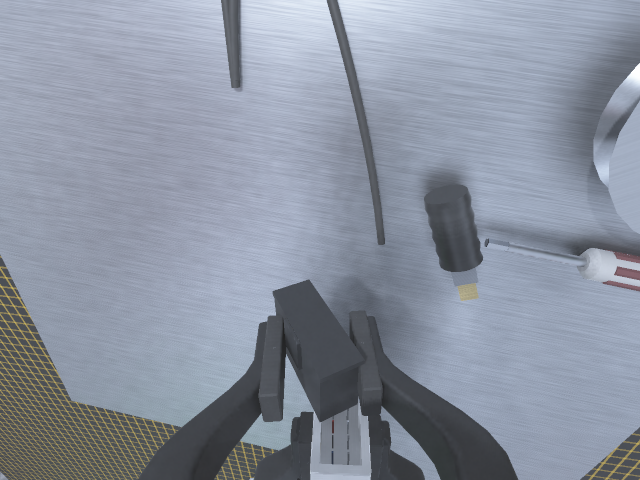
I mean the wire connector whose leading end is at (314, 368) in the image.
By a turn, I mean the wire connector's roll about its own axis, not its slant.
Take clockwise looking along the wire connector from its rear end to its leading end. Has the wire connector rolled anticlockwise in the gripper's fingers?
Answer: Yes
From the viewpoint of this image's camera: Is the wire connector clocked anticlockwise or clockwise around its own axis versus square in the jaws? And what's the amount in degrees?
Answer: Anticlockwise, 23.4°
